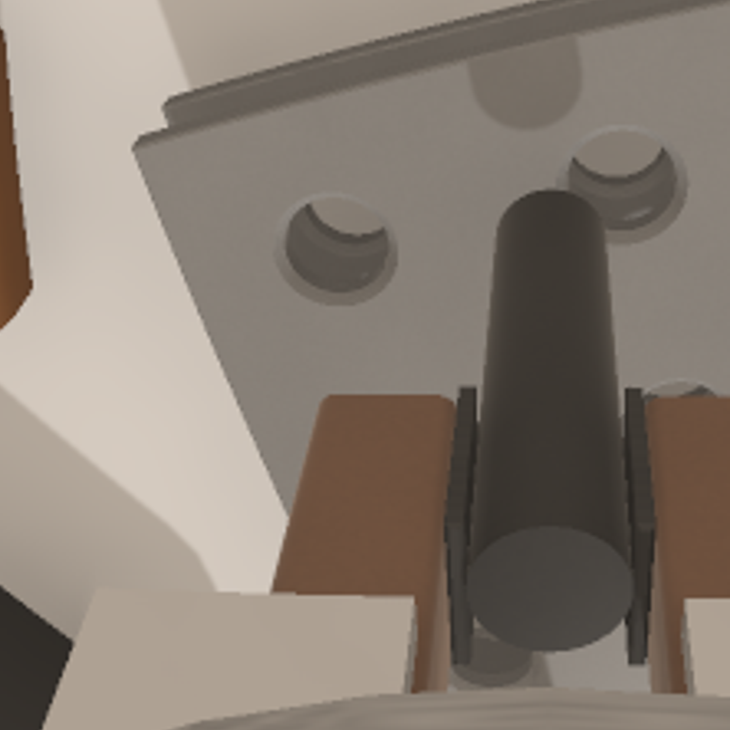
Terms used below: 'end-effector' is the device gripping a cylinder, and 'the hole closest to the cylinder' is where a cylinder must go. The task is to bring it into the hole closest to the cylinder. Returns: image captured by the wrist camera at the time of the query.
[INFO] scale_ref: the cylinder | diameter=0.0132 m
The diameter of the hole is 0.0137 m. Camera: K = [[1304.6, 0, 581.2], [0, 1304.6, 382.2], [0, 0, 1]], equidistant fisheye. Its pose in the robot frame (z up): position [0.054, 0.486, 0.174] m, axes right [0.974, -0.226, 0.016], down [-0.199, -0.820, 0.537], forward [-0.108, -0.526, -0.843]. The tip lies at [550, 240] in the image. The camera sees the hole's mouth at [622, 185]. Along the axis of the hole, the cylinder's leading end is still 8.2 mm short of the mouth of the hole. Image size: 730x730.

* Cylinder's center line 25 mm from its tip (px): [550, 346]
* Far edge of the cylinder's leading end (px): [553, 288]
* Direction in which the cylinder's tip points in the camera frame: [-0.02, -0.53, 0.85]
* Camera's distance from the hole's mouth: 16.2 cm
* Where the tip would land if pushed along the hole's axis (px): [551, 210]
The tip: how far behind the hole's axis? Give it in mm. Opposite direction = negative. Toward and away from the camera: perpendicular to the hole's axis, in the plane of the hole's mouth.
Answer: 3
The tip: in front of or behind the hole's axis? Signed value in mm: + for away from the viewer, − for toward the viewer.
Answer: 3
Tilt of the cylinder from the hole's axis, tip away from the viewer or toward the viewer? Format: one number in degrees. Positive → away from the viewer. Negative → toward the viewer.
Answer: 0
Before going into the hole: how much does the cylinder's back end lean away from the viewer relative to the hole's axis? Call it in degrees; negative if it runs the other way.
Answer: 0
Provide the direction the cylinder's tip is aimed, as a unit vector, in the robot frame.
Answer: [0.00, -0.01, -1.00]
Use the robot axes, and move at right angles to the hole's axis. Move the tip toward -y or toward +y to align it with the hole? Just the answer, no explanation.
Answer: +y
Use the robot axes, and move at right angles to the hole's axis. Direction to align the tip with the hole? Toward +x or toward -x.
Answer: +x
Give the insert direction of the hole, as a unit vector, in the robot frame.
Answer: [0.00, 0.00, -1.00]
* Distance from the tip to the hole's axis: 9 mm
